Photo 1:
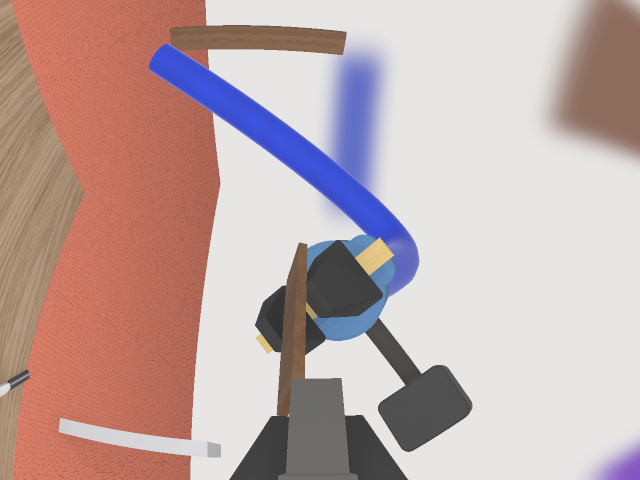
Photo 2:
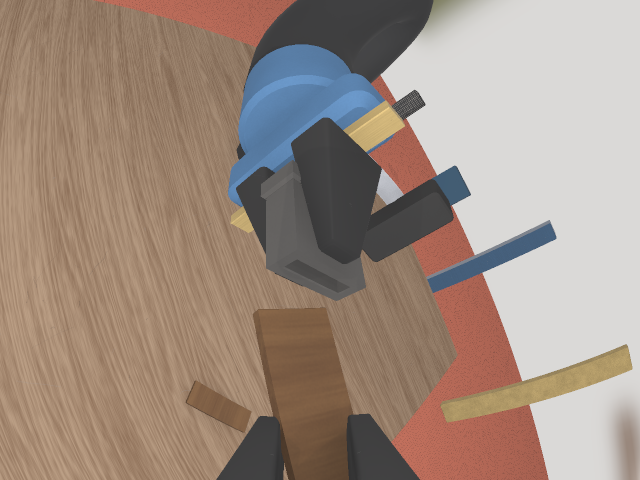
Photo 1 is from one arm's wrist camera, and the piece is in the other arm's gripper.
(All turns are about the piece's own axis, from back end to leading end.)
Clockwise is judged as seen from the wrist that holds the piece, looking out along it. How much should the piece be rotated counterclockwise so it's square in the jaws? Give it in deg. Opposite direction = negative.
+33
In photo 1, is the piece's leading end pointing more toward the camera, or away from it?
toward
